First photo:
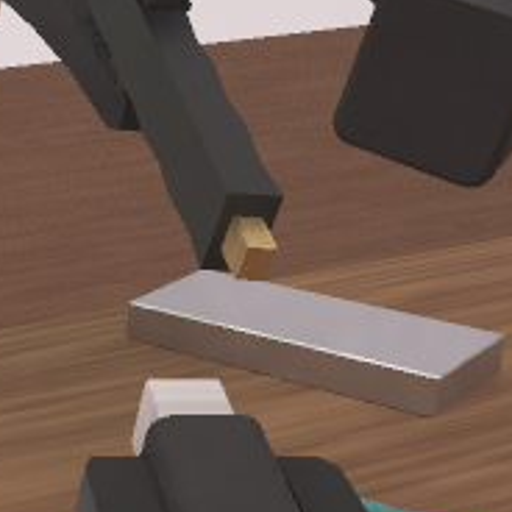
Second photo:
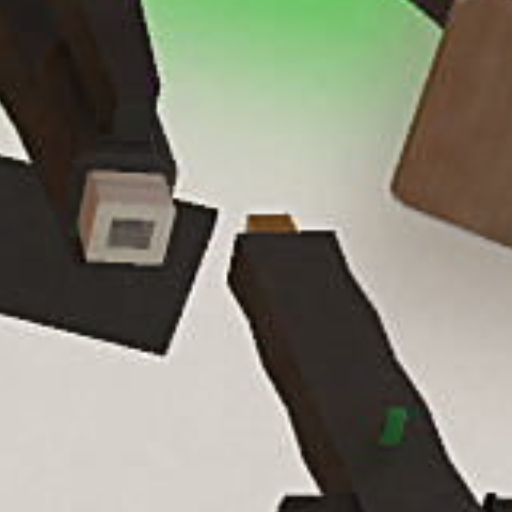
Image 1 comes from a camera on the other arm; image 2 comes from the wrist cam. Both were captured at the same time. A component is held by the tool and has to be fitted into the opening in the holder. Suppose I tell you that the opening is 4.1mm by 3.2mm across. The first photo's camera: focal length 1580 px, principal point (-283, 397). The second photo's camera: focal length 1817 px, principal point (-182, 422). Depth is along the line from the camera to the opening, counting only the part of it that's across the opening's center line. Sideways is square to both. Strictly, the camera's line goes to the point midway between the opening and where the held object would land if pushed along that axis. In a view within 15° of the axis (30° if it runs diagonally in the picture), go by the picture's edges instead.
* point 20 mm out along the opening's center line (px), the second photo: (171, 364)
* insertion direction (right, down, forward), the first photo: [0.02, 0.62, -0.78]
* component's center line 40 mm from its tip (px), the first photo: (150, 42)
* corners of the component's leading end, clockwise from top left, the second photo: (246, 213), (288, 212), (283, 239), (241, 240)
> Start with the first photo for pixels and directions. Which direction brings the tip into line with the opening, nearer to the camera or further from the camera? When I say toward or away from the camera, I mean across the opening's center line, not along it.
further
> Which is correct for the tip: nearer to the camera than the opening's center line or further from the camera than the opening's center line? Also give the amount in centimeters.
nearer, 0.3 cm
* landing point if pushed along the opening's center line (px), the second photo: (239, 165)
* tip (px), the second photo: (265, 226)
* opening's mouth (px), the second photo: (130, 234)
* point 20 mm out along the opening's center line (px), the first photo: (123, 280)
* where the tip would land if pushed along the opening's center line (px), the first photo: (291, 334)
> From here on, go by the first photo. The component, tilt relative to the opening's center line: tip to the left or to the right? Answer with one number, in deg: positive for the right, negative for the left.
-1
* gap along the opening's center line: 1.0 cm
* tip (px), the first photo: (256, 264)
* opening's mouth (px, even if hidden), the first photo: (175, 413)
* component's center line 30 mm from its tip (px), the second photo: (373, 451)
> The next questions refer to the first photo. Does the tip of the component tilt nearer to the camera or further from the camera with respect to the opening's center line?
further
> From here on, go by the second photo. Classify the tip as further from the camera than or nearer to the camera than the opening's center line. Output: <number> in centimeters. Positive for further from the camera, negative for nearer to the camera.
-0.3
